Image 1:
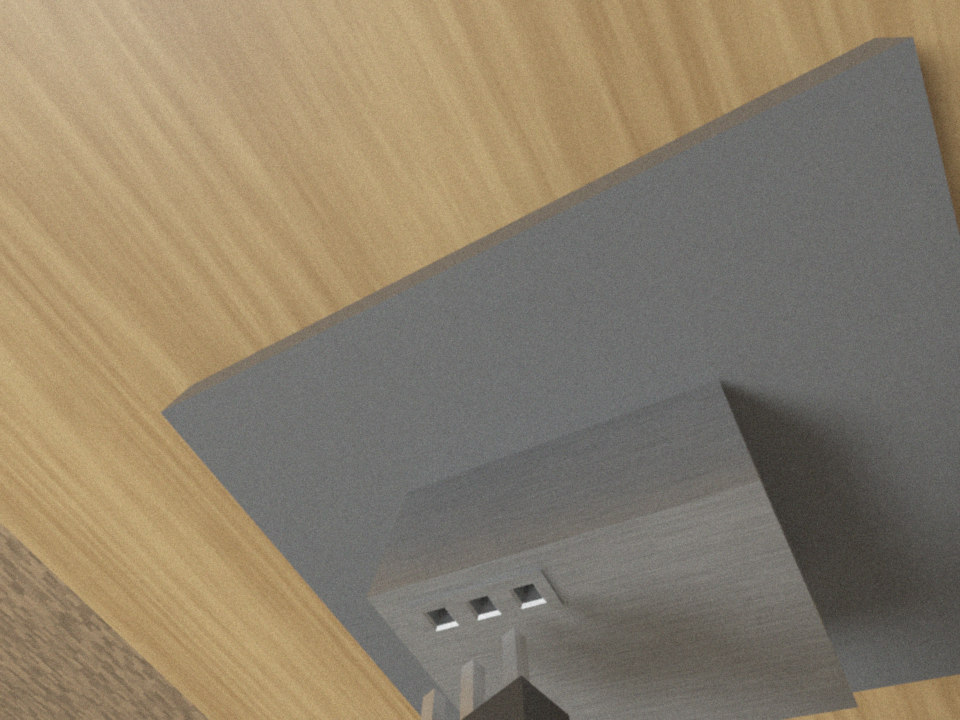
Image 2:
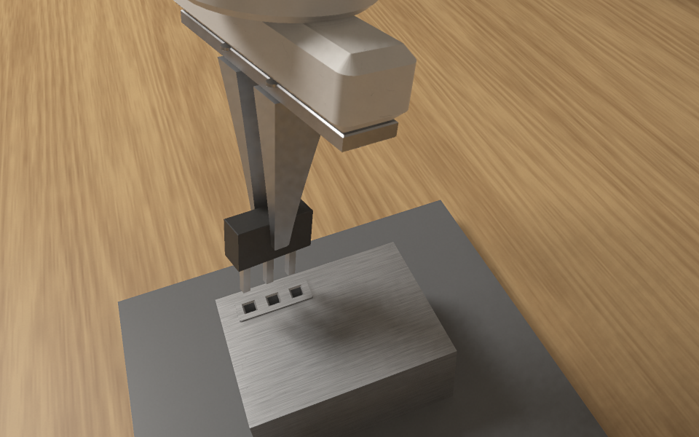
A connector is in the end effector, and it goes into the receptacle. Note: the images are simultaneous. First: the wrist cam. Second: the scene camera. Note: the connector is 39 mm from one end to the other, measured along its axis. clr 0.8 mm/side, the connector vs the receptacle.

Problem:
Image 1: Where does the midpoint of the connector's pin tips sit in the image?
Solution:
[473, 667]
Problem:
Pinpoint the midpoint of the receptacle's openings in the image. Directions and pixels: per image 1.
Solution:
[482, 608]
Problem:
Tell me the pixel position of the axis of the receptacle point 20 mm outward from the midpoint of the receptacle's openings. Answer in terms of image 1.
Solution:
[469, 686]
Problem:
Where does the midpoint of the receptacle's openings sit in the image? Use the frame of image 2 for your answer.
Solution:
[273, 299]
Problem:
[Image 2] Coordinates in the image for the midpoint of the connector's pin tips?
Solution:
[268, 280]
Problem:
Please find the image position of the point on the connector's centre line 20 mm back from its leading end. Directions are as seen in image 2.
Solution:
[268, 248]
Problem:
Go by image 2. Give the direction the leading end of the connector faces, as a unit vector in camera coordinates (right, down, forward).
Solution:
[-0.10, 0.79, 0.60]
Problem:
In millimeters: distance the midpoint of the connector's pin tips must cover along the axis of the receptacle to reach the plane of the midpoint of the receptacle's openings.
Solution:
15 mm
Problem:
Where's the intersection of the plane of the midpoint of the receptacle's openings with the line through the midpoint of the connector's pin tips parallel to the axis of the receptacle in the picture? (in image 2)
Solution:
[273, 300]
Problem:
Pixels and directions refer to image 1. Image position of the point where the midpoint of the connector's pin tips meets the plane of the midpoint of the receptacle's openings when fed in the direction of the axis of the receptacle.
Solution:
[483, 610]
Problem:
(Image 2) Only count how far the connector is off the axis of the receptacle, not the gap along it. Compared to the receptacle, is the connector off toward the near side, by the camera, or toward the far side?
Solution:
Toward the near side, 1 mm.
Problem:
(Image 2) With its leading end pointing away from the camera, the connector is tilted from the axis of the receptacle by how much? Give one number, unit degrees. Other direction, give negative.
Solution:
-5
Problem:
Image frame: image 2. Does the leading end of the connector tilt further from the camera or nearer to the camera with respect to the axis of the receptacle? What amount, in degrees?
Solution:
nearer, 5 deg
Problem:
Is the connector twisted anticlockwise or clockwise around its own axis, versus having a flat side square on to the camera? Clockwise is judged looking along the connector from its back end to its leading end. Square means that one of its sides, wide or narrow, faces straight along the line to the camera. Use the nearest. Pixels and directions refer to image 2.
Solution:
anticlockwise
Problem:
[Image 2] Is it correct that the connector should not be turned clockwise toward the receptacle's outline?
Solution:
No
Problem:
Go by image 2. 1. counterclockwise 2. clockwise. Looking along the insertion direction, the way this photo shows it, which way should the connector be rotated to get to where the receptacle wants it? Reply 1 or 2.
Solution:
2
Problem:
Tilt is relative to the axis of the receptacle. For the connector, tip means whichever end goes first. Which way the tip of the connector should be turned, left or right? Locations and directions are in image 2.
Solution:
It should be turned to the right.
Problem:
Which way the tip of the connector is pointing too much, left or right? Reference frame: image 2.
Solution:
It points too much to the left.
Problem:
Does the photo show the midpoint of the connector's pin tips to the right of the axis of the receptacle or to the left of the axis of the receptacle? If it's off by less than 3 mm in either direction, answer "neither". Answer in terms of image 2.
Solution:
neither
